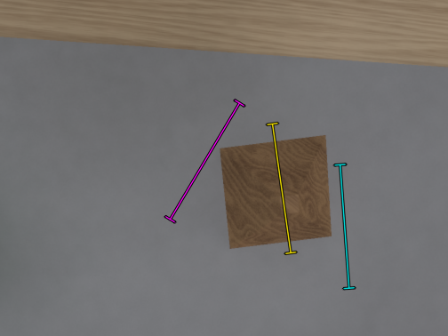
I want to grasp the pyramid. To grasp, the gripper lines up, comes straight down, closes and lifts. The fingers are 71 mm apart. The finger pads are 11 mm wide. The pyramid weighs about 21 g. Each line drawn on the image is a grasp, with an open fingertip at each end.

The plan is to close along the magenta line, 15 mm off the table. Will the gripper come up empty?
Yes.
